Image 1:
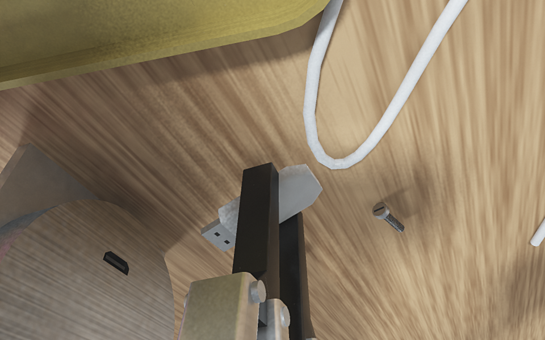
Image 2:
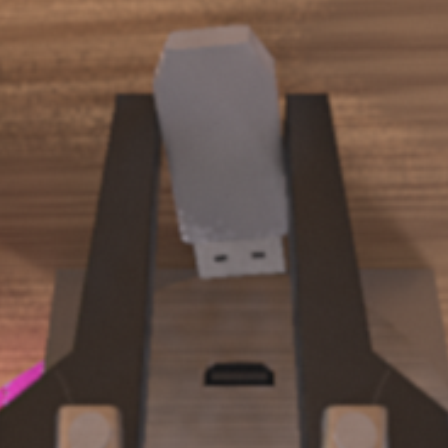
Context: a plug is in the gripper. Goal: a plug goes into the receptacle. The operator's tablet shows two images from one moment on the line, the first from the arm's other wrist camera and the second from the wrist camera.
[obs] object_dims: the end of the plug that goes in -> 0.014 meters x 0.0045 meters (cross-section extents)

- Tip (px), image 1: x=211, y=239
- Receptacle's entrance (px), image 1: x=117, y=262
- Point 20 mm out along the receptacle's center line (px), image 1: x=159, y=252
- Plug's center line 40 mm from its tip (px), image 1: x=304, y=183
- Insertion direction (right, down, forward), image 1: [-0.93, 0.25, 0.28]
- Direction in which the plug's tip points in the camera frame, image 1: [-0.84, 0.52, 0.15]
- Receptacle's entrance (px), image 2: x=239, y=374
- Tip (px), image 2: x=242, y=266
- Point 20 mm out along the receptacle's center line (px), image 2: x=240, y=330
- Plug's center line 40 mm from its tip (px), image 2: x=212, y=62
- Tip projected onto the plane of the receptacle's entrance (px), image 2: x=238, y=371
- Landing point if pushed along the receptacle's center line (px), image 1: x=117, y=260

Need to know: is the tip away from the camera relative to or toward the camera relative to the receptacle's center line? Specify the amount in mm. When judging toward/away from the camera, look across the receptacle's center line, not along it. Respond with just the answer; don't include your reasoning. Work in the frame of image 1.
0 mm

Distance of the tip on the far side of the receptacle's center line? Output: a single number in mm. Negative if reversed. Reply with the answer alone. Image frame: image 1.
0

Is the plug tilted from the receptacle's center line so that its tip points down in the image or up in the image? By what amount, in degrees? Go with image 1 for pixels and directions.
Down, 18 degrees

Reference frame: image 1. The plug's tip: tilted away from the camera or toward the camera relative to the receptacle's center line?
Toward

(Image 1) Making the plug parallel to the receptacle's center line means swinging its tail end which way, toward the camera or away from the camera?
Toward
